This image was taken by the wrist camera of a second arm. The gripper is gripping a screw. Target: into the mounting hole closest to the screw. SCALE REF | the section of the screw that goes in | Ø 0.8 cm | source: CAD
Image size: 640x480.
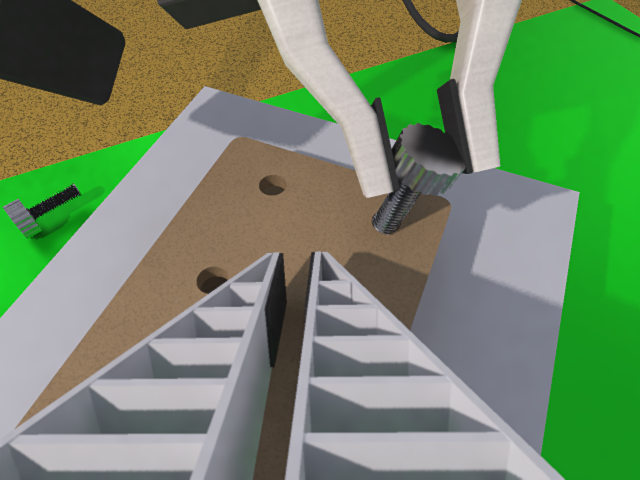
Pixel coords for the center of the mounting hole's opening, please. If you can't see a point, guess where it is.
(386, 221)
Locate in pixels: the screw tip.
(383, 225)
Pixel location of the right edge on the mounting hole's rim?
(400, 224)
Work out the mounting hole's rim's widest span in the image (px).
30
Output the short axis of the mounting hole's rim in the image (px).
23
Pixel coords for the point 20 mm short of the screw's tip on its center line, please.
(411, 182)
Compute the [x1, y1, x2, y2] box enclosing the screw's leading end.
[372, 215, 394, 235]
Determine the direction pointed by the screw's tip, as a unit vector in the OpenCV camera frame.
[-0.30, 0.58, 0.75]
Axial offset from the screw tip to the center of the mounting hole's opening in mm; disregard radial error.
1.2 mm
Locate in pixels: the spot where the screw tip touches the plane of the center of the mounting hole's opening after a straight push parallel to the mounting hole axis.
(383, 227)
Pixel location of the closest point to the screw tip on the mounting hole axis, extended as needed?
(386, 219)
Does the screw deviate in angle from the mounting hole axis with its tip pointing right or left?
left
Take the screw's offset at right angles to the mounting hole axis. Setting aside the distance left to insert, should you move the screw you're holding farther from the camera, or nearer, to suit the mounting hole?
Farther
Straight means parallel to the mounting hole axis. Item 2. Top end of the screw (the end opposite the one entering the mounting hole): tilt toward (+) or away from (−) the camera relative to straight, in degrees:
-6.1°
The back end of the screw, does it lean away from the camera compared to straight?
Yes
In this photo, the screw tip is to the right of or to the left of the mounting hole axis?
left
